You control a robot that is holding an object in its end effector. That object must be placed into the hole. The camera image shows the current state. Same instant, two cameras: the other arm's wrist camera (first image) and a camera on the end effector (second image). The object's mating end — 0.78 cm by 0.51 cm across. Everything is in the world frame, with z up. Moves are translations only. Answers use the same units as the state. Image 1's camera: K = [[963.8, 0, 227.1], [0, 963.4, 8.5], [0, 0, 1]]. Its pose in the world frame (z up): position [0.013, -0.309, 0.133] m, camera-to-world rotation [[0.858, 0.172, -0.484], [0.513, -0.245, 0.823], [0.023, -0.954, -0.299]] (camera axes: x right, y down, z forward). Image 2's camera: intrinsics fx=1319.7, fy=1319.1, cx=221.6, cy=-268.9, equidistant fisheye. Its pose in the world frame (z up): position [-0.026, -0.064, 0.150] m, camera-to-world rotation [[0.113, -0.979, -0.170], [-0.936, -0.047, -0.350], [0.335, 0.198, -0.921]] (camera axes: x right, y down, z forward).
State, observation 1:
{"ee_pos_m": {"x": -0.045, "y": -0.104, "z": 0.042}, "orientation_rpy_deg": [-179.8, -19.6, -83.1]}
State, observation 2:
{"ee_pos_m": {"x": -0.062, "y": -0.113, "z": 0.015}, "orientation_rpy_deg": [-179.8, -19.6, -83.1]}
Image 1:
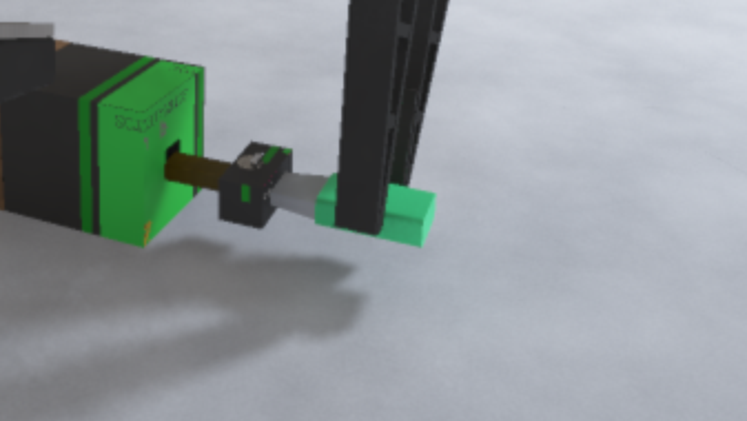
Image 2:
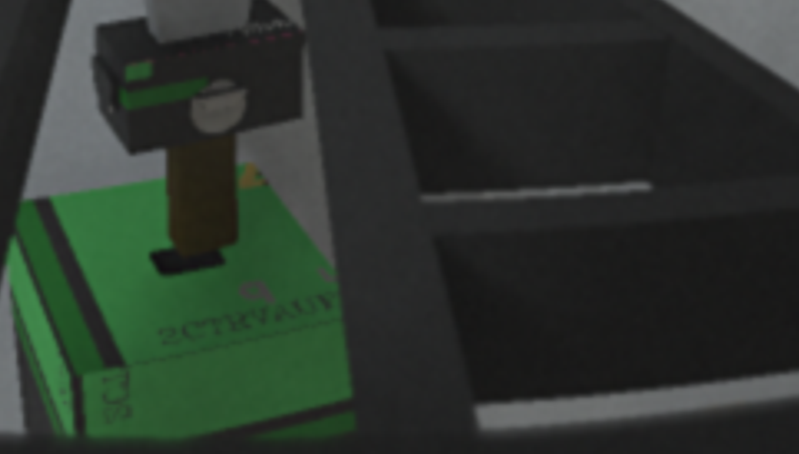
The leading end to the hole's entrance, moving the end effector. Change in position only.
{"x": -0.001, "y": 0.003, "z": 0.002}
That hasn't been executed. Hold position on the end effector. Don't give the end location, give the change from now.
{"x": 0.000, "y": 0.000, "z": 0.000}
